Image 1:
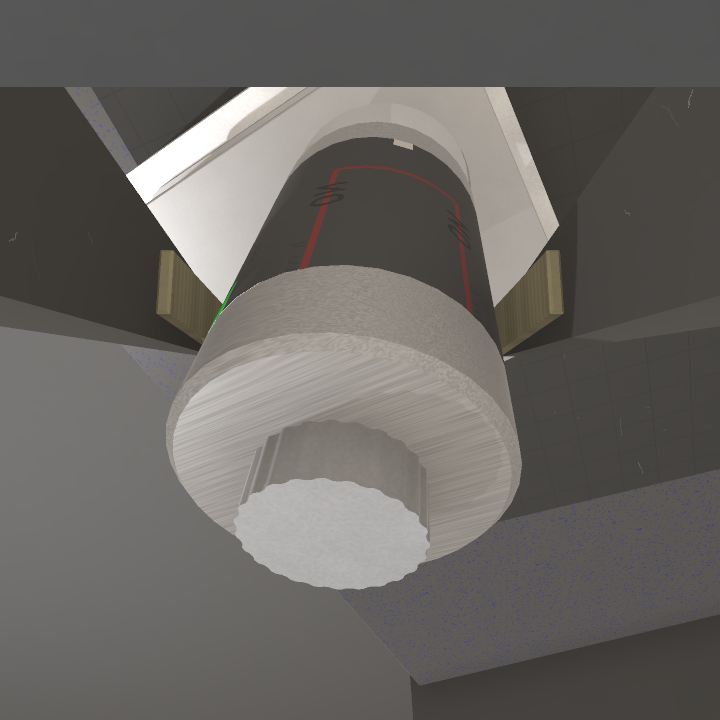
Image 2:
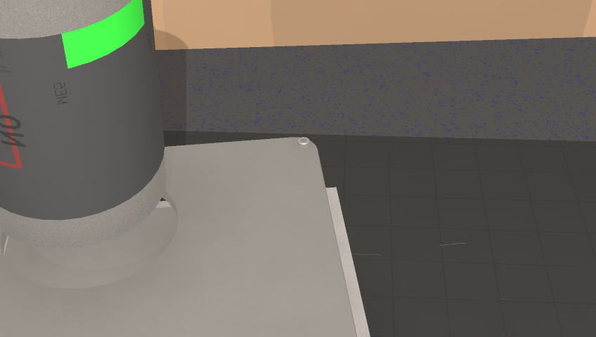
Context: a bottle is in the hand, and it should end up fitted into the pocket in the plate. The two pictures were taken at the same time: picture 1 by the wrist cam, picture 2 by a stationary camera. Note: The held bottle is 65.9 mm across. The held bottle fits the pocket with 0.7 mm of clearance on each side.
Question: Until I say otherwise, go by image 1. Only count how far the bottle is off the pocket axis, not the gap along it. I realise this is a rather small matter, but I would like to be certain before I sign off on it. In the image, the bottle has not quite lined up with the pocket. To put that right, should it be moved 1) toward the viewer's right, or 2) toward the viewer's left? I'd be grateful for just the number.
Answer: 1
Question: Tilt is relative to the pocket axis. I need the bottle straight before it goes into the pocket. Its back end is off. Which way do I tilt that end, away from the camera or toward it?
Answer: Toward the camera.
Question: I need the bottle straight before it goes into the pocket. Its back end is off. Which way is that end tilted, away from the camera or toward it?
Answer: Away from the camera.
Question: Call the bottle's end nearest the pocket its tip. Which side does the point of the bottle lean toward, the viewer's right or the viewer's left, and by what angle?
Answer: The viewer's right, 6°
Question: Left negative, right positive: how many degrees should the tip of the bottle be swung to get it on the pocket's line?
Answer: -6°
